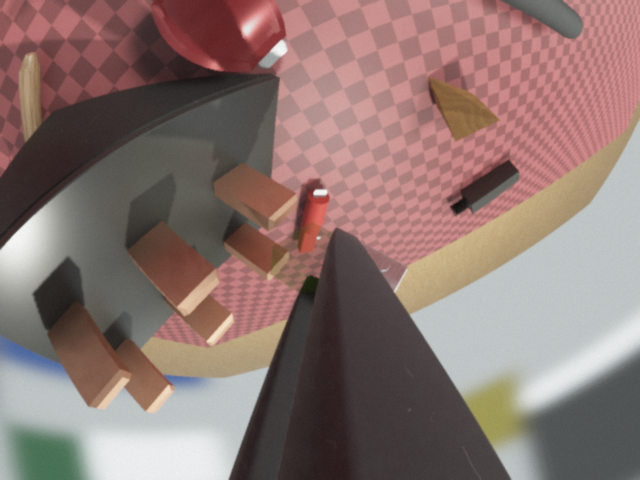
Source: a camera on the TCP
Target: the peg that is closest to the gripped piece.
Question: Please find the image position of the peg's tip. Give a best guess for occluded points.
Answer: (285, 214)

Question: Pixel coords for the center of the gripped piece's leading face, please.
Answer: (291, 246)

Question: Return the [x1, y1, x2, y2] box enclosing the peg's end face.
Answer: [274, 200, 297, 228]

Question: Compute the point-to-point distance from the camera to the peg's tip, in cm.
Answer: 12.8 cm

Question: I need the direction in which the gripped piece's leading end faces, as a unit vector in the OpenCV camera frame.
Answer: [-0.82, -0.44, 0.36]

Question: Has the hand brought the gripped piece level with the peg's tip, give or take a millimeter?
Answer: no

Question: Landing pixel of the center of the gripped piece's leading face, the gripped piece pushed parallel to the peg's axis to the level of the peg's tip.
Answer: (271, 233)

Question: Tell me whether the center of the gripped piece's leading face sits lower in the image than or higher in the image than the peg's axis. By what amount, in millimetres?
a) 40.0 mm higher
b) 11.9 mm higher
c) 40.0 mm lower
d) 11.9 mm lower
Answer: d

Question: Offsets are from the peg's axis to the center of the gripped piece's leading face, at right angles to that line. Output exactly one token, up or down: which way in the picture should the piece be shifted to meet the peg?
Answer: up

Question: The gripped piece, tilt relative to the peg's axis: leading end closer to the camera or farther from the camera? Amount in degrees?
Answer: farther, 9 deg

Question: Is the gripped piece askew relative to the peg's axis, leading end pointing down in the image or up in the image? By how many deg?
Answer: down, 2 deg

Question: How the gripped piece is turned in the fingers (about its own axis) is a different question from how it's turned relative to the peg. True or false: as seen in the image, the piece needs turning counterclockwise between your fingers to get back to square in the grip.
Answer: False

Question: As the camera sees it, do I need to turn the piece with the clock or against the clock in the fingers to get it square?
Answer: with

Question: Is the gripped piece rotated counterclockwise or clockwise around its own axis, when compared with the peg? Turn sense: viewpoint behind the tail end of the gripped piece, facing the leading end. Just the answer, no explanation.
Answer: clockwise

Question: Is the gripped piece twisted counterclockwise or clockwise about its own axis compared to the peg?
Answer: clockwise

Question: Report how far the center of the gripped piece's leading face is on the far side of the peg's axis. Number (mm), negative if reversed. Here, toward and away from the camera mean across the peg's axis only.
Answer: -2.0
